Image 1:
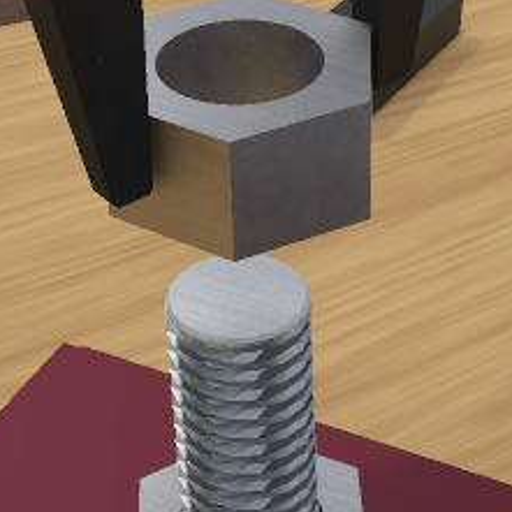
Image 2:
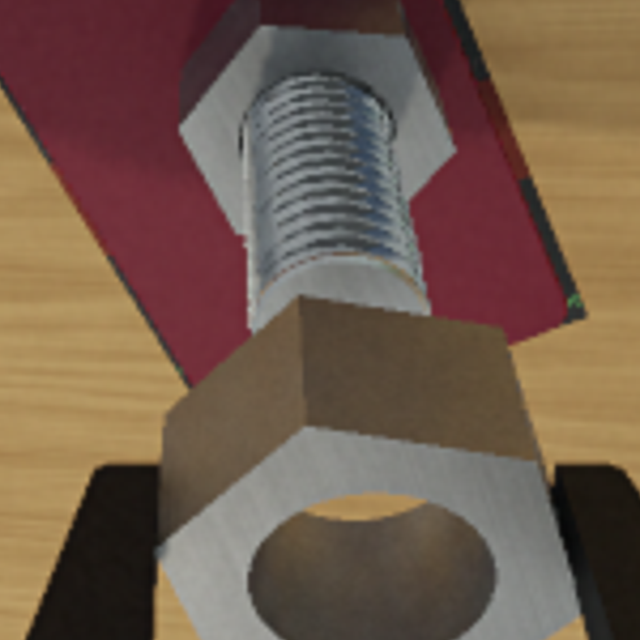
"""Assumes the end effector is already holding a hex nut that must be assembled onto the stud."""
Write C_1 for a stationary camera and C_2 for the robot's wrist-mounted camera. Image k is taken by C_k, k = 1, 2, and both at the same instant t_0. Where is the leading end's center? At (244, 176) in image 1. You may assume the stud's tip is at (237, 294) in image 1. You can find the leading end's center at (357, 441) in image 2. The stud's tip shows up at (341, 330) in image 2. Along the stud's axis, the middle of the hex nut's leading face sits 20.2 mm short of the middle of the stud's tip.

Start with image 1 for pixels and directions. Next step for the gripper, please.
Shift the hex nut 2 mm left and 2 mm away from the camera. Then slide it straight on.
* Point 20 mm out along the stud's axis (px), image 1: (230, 169)
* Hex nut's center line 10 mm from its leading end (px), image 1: (241, 109)
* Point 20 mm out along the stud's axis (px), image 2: (357, 461)
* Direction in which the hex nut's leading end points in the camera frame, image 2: [0.02, -0.53, 0.85]
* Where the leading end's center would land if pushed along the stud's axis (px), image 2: (341, 309)
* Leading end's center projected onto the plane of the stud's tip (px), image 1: (251, 304)
